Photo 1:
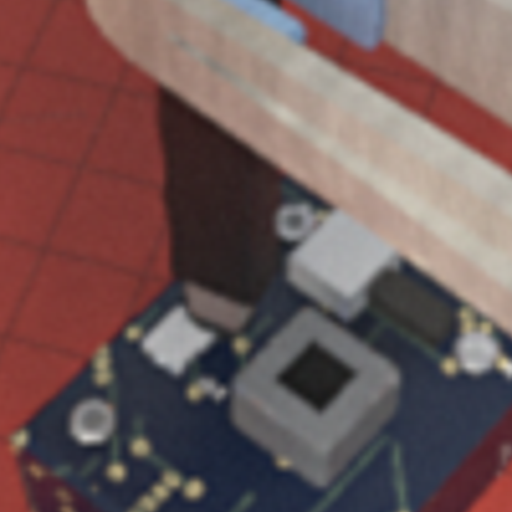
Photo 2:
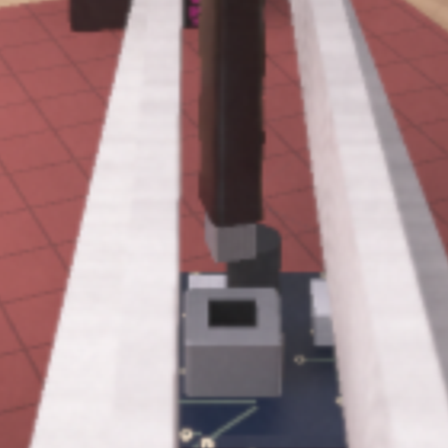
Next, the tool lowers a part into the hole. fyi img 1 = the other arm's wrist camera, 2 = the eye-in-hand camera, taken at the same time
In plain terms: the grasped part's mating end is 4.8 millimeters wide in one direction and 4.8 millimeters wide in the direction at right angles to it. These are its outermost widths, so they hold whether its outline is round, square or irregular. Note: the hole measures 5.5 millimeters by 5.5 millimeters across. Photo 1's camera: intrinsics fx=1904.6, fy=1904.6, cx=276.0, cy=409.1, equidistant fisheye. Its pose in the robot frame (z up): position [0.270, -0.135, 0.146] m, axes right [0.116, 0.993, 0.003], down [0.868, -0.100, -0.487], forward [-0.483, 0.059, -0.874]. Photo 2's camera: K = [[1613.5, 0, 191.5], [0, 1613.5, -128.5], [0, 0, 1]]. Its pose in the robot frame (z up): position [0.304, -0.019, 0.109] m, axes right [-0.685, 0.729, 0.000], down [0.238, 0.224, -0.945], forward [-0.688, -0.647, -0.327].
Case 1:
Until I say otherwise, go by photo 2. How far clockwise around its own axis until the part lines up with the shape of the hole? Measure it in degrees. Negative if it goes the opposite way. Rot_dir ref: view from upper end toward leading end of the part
13.8
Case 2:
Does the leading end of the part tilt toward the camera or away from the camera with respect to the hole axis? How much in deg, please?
0.0°
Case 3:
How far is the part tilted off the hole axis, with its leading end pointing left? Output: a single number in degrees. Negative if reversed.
0.0
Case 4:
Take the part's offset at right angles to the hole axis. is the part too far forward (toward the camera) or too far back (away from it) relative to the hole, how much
too far back, 10 mm
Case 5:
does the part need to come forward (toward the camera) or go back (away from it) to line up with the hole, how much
forward, 10 mm
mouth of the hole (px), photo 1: (316, 376)
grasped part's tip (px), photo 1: (226, 302)
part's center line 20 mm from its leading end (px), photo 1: (221, 166)
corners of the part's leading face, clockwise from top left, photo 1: (214, 271), (263, 291), (238, 333), (189, 312)
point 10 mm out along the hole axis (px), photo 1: (318, 315)
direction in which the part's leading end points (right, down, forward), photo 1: [0.00, 0.49, 0.87]
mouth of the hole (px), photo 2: (232, 314)
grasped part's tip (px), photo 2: (229, 250)
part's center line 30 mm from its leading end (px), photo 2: (231, 16)
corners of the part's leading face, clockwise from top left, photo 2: (204, 242), (244, 236), (255, 258), (215, 264)
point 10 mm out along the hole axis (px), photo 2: (233, 236)
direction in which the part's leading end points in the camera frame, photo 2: [0.00, 0.94, 0.33]
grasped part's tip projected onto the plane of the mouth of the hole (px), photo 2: (229, 263)
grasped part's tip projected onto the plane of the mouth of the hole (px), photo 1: (226, 312)
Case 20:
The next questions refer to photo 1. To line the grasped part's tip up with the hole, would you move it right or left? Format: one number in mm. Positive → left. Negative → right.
-8
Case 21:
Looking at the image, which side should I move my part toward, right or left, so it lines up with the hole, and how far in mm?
Right, 8 mm
